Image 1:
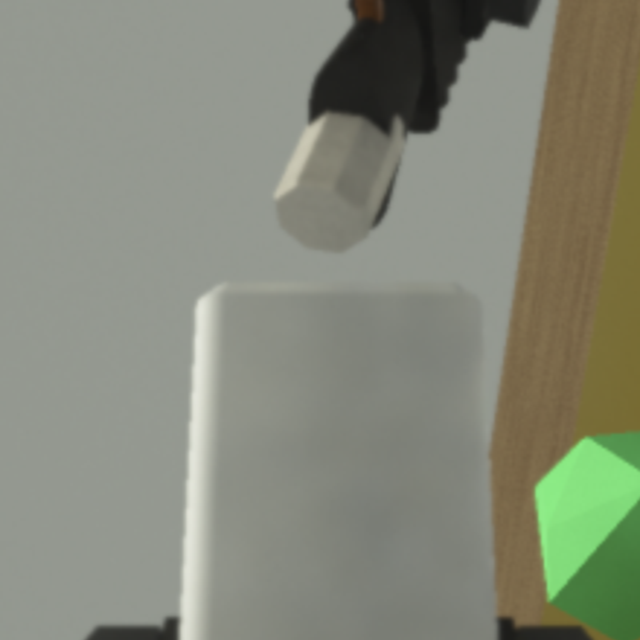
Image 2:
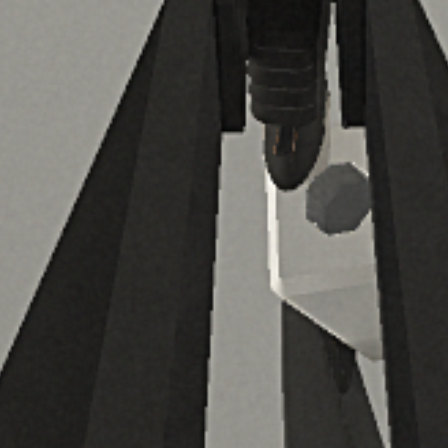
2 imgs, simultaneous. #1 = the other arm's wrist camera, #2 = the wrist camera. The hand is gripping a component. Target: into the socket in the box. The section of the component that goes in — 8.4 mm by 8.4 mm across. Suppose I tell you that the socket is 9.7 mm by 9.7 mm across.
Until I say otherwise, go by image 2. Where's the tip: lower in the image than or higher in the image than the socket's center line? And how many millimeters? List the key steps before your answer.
Tip at [297, 155], socket at [339, 197]
Gap along the axis ≈ 13.0 mm
Pushed straight in, it lands at [326, 185]
Its miss has a component of 13.9 px up in the image
Scale that way ≈ 7.11 px/mm
Offset = 13.9 / 7.11 = 2.0 mm
Answer: Higher, 2.0 mm
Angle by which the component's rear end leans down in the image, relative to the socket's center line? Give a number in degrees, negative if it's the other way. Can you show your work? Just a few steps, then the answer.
Tip at [297, 155]
30 mm back along its center line: [293, 14]
If it were straight, that would be at [215, 70]
The difference has a component of 55.9 px up in the image
At about 8.16 px/mm, that's 55.9 / 8.16 = 6.9 mm
Its rear end leans asin(6.9 / 30) = 13° that way, so its tip points down in the image
Answer: -13
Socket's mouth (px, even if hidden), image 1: [338, 338]
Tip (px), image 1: [319, 219]
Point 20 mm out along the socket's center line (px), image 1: [339, 141]
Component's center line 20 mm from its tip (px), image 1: [382, 75]
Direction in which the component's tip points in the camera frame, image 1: [-0.30, 0.66, -0.69]
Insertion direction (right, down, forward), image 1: [0.00, 0.83, -0.56]
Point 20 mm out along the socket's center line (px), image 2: [294, 151]
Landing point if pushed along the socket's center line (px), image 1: [317, 350]
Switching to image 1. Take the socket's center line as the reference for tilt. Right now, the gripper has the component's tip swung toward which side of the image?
Left
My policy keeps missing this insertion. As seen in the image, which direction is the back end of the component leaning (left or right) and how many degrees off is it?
Right, 17 degrees
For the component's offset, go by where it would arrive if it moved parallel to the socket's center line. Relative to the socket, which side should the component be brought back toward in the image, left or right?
Right
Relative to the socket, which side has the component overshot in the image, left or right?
Left
